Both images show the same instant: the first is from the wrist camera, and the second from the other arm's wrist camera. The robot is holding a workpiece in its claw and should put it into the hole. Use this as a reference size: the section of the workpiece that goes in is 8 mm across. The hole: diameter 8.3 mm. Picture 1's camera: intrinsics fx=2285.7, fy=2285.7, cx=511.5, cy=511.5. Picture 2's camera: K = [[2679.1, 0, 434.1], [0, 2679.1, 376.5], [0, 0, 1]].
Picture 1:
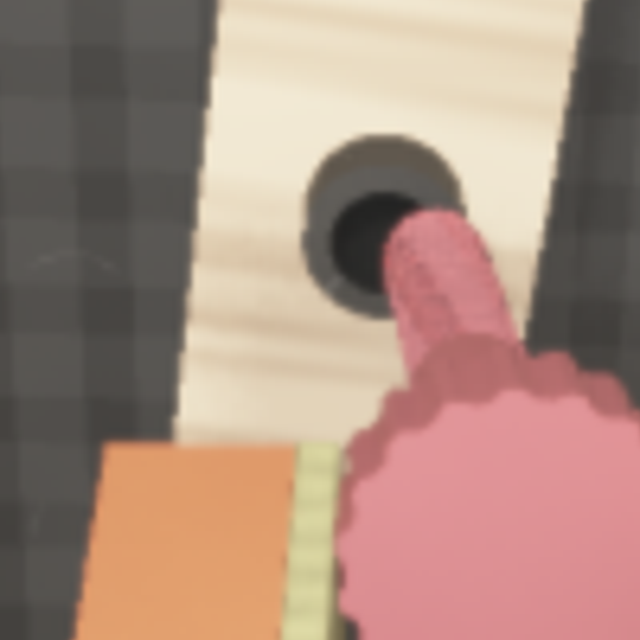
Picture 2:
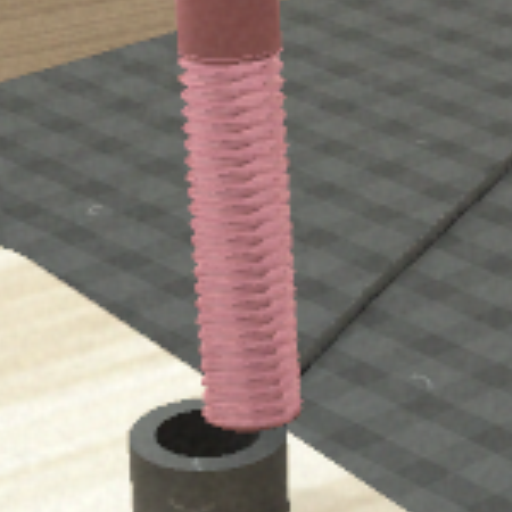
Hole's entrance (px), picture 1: [385, 244]
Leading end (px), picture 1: [436, 259]
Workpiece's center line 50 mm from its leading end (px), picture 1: [505, 513]
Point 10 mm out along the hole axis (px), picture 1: [385, 296]
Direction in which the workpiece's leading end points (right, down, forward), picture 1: [-0.11, -0.38, 0.92]
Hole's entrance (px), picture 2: [207, 432]
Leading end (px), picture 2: [252, 414]
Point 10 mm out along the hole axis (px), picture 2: [202, 317]
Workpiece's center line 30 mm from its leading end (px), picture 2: [229, 42]
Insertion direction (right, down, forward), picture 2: [0.00, 0.89, 0.45]
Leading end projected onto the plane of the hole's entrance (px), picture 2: [253, 421]
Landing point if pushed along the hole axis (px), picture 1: [436, 256]
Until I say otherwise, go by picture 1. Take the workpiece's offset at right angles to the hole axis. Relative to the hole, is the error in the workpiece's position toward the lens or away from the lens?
Away from the lens
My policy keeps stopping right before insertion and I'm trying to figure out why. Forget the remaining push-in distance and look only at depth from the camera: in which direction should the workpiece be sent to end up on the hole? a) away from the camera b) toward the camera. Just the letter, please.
b
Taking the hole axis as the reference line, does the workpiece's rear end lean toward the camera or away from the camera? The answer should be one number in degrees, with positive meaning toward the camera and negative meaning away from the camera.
6
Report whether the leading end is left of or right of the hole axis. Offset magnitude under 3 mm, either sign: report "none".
Right
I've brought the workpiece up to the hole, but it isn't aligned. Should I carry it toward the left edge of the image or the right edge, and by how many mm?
The left edge, 3.8 mm
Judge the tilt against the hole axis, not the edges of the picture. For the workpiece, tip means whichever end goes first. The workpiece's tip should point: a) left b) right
b
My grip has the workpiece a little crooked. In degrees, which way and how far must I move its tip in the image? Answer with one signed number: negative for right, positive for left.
-3°
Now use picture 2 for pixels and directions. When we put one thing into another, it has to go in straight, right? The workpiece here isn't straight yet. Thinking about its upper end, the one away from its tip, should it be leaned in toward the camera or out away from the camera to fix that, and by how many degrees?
In toward the camera, 6 degrees.
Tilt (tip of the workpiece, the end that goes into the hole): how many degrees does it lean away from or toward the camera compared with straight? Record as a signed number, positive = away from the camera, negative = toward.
-6°
